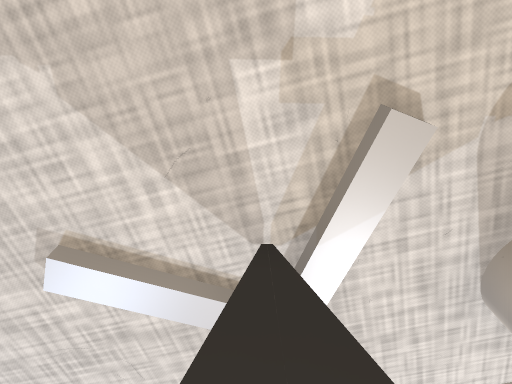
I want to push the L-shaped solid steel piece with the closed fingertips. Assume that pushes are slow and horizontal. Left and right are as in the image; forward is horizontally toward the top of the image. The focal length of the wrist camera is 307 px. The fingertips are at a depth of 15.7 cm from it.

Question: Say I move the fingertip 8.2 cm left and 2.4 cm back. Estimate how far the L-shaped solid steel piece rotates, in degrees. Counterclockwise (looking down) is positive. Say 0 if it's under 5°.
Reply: 11

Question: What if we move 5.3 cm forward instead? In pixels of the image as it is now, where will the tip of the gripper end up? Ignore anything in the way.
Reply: (268, 154)

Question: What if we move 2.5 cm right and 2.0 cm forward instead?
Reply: (317, 218)

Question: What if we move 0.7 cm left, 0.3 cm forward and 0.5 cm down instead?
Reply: (252, 241)

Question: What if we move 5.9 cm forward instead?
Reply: (268, 141)
